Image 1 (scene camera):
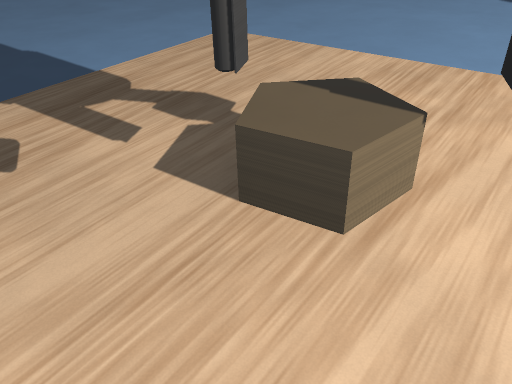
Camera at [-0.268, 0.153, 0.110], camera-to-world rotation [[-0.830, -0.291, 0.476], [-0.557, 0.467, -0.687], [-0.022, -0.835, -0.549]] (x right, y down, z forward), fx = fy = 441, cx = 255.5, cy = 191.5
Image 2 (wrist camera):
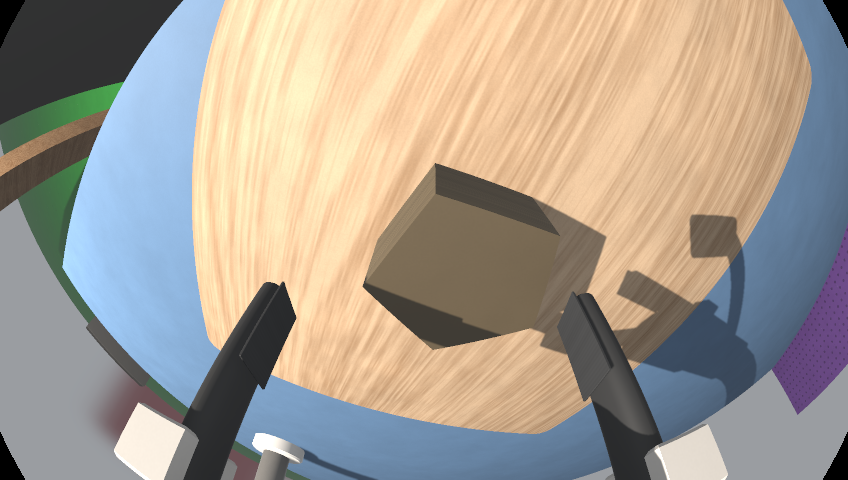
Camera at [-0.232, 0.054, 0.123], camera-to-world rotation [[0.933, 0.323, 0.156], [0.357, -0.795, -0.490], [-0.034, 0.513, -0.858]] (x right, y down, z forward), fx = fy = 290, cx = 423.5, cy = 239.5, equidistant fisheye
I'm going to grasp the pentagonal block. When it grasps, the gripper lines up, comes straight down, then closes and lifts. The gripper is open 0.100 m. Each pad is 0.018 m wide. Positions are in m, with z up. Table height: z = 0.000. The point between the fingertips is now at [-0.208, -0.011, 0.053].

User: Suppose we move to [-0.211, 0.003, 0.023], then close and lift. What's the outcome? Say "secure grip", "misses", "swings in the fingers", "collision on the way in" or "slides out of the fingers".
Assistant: secure grip
